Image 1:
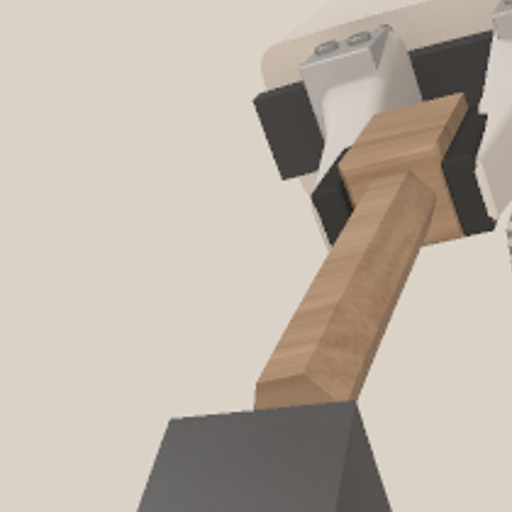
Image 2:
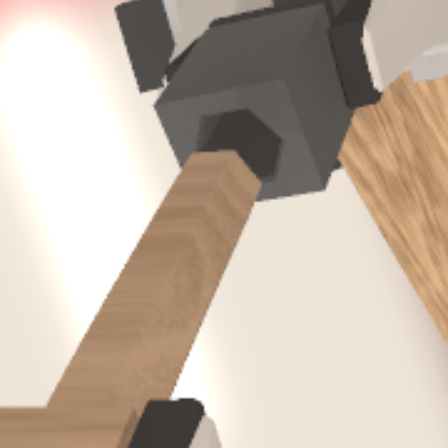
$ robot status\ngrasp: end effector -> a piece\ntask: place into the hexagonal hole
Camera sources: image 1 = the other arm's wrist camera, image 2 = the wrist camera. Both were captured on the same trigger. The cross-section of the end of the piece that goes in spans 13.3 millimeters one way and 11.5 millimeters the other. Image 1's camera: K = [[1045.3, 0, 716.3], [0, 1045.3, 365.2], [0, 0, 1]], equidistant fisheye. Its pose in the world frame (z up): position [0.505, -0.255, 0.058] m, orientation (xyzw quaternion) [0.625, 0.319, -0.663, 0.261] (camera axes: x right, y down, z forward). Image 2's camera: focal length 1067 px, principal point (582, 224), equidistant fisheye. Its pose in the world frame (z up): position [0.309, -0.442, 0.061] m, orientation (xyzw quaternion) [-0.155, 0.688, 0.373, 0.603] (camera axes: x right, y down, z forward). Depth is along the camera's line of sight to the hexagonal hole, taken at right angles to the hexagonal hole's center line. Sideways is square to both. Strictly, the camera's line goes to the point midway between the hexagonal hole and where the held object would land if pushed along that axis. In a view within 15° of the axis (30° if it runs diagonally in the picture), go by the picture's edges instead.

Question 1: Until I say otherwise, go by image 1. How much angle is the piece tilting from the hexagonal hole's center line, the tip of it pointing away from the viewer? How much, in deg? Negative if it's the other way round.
-3
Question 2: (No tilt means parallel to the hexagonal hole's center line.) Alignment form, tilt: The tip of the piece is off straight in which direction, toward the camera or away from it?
The tip is off straight by 3° toward the camera.
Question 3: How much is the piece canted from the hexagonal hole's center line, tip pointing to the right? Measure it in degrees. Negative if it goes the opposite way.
-7
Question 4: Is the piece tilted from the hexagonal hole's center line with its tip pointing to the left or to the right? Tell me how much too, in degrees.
7° left
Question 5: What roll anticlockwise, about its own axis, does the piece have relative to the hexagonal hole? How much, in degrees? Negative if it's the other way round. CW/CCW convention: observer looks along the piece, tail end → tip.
-9
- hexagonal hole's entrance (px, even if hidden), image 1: (285, 475)
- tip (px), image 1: (297, 416)
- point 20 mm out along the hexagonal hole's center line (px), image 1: (312, 367)
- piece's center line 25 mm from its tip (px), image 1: (346, 312)
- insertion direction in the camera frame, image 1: [0.13, 0.62, -0.77]
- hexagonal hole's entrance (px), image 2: (238, 148)
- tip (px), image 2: (220, 186)
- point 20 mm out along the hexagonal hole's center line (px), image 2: (200, 223)
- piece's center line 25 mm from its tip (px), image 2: (173, 276)
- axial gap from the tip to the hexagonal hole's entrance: 10.1 mm
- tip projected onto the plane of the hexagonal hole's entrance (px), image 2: (238, 150)
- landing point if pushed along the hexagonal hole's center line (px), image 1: (283, 473)
